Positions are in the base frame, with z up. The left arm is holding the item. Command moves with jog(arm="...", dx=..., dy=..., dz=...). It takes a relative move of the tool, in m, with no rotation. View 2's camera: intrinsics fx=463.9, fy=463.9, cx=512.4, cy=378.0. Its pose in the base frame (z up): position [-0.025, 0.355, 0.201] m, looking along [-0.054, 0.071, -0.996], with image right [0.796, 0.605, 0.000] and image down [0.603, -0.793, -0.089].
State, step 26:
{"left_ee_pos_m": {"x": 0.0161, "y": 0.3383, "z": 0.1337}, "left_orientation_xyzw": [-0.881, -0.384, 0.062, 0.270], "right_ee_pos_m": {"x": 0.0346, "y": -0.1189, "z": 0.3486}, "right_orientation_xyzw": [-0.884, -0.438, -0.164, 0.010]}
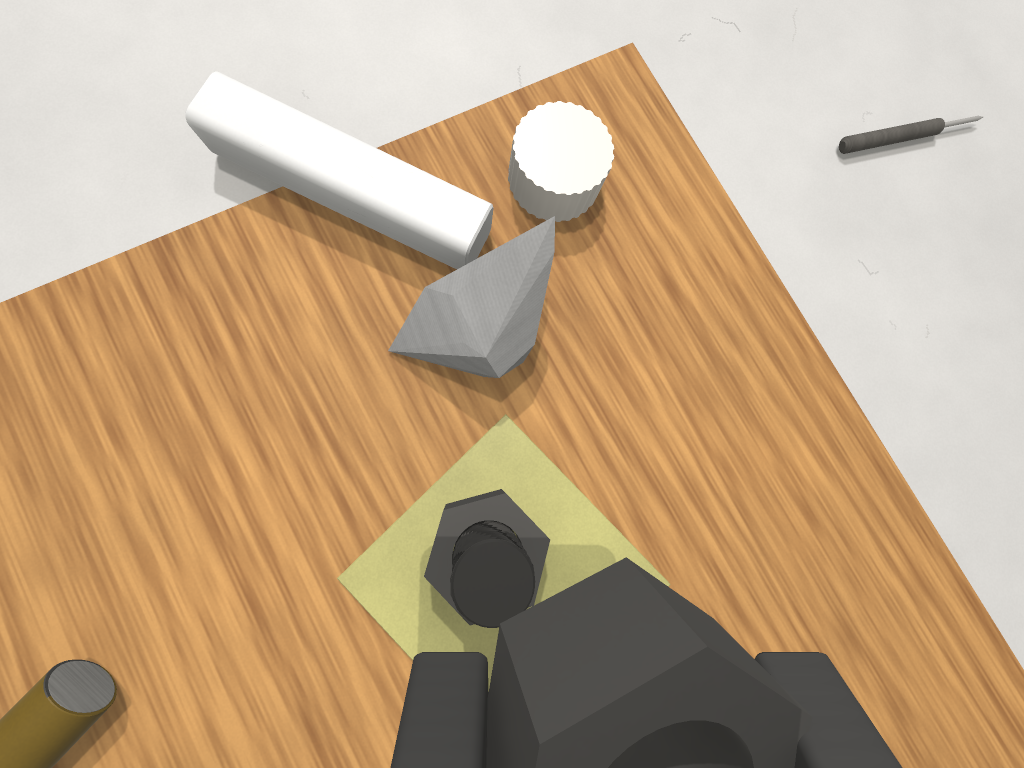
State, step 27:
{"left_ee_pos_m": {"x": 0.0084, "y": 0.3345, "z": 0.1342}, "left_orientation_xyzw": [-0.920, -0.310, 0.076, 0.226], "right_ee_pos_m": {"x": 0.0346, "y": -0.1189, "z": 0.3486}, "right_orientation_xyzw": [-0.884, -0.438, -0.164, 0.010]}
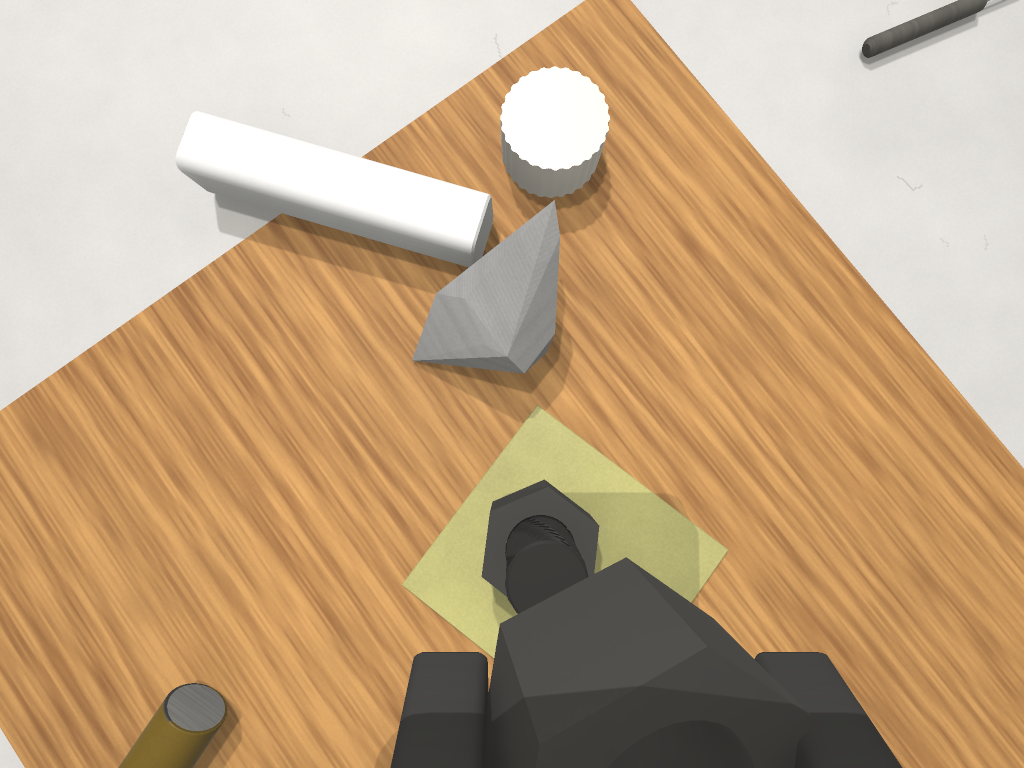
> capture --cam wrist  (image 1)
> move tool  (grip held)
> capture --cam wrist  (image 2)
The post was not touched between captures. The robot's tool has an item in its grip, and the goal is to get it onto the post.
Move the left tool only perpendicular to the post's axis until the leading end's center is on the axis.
jog(arm="left", dx=-0.0022, dy=-0.0039, dz=0.0000)

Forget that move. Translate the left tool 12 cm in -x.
jog(arm="left", dx=-0.1200, dy=0.0000, dz=0.0000)
